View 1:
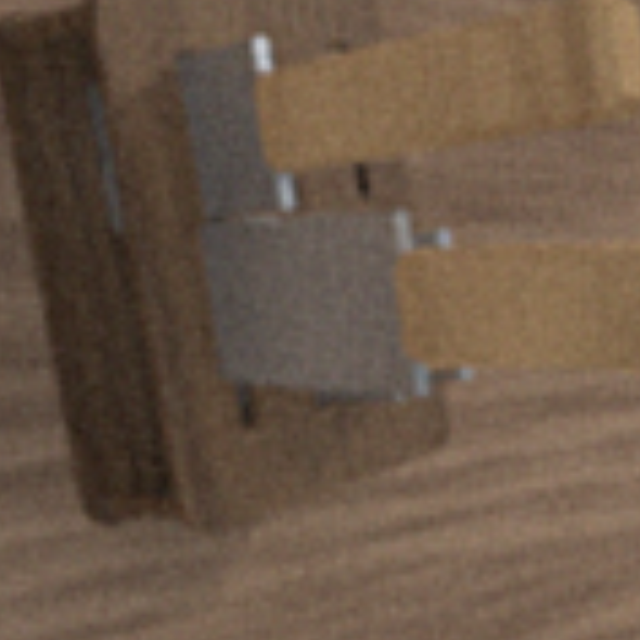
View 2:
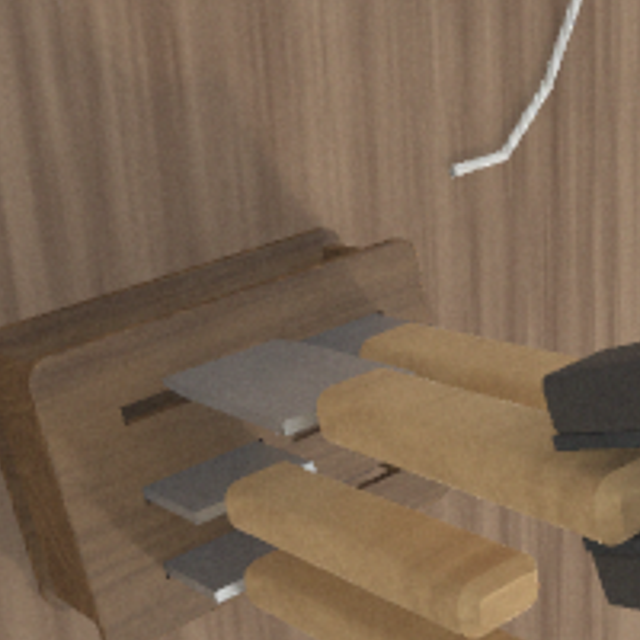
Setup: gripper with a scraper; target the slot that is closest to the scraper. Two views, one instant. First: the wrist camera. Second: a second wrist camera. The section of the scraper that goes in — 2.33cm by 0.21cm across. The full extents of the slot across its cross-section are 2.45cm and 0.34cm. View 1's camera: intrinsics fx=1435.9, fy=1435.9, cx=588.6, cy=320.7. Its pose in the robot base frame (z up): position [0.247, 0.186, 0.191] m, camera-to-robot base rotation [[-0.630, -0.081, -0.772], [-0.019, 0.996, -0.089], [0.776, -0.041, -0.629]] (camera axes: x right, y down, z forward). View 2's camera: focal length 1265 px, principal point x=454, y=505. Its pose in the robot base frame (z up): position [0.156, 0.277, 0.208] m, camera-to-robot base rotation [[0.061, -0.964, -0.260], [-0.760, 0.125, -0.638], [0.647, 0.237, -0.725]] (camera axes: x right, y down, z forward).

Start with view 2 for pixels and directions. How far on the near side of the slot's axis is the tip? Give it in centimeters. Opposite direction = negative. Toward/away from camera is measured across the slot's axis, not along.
-0.4
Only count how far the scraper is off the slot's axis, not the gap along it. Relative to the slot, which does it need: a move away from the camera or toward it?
toward
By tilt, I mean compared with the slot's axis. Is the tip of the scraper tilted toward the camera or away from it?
away
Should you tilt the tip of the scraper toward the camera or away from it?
toward
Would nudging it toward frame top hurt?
Yes
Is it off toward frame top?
Yes
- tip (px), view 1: x=213, y=301
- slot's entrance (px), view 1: x=237, y=345
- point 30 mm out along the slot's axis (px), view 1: x=378, y=339
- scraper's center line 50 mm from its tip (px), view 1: x=460, y=304
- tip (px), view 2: x=220, y=361
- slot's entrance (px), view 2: x=187, y=392
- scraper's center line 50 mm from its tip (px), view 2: x=384, y=413
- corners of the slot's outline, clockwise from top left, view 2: x=120, y=407, x=245, y=360, x=249, y=378, x=125, y=426
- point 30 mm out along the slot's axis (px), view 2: x=284, y=426
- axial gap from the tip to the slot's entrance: 0.1 cm
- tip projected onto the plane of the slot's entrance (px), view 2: x=218, y=360
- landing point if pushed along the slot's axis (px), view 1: x=210, y=301
